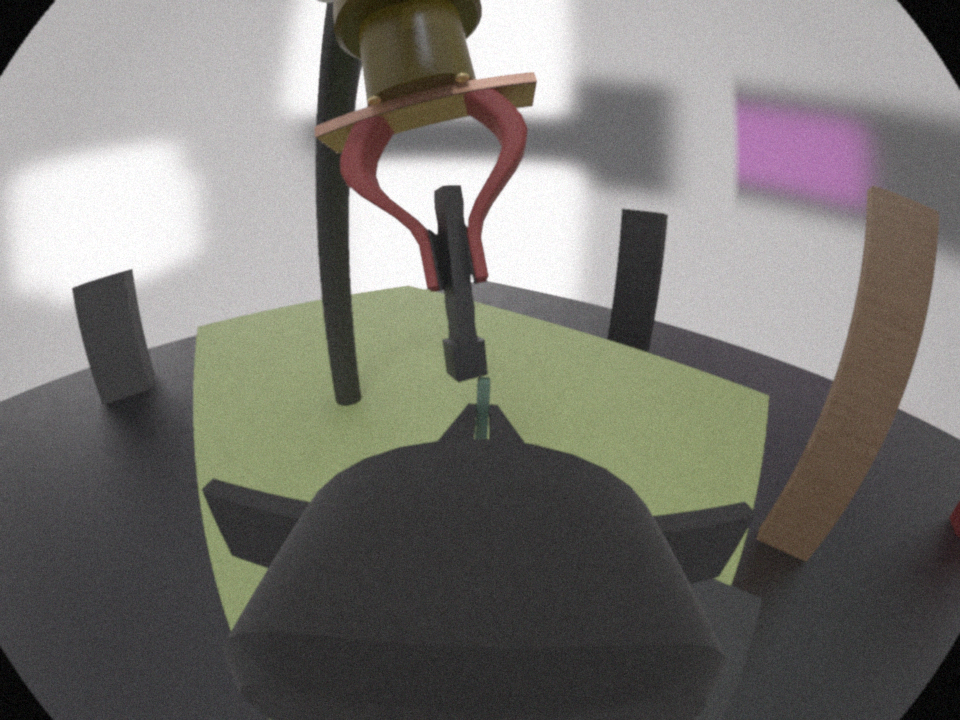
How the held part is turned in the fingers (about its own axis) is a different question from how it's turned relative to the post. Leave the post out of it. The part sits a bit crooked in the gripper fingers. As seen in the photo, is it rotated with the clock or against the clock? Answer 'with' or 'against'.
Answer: against
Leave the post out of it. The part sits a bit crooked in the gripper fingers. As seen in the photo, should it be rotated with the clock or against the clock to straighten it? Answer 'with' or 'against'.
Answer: with
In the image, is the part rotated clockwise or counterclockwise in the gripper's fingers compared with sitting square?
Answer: counterclockwise
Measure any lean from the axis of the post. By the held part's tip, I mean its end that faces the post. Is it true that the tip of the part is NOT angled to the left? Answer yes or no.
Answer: yes
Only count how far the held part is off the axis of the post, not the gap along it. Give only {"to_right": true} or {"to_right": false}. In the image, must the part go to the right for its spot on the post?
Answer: {"to_right": true}
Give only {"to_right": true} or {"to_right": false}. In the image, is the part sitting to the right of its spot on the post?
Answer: {"to_right": false}
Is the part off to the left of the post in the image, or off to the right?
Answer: It's off to the left.
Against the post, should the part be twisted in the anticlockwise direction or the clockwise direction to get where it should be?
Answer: clockwise
